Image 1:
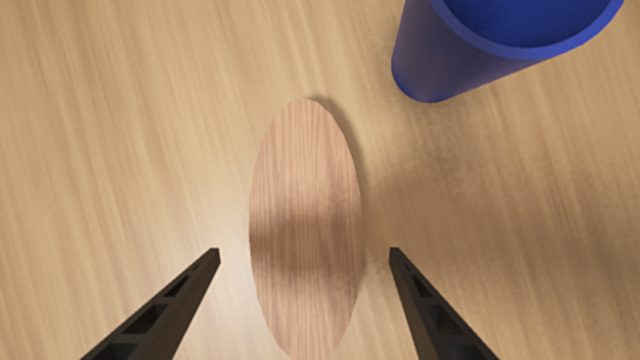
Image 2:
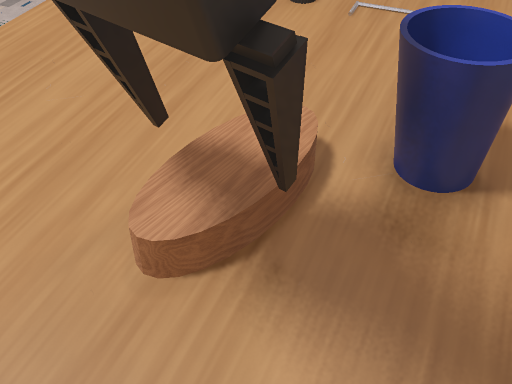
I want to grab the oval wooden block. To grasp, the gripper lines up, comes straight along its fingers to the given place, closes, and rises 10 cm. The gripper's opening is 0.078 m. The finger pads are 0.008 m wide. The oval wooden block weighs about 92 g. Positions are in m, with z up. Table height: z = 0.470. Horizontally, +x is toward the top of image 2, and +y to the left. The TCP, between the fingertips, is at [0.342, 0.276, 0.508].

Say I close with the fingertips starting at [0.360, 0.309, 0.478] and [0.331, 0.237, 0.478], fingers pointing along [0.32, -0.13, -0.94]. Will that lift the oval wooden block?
Yes.
